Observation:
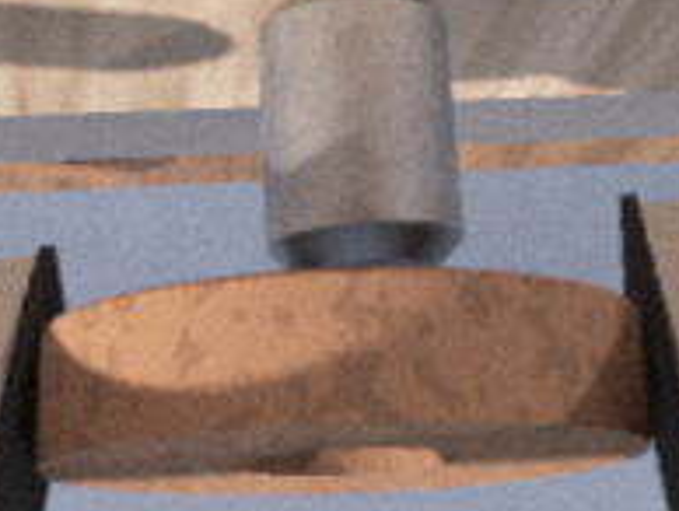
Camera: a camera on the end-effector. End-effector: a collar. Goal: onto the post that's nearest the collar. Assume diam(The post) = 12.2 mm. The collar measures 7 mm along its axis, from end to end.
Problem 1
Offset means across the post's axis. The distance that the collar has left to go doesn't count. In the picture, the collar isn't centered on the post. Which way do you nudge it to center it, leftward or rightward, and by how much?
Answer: Rightward, 2 mm

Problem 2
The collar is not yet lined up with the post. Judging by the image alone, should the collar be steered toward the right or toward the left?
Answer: Toward the right

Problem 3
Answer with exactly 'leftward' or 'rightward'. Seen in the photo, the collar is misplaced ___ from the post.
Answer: leftward

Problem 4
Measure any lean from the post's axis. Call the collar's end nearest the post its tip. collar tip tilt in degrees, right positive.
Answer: 2

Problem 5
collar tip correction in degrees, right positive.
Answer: -2

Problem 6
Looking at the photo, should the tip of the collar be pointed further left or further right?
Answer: It should be pointed further left.

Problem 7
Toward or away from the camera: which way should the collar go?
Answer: Away from the camera
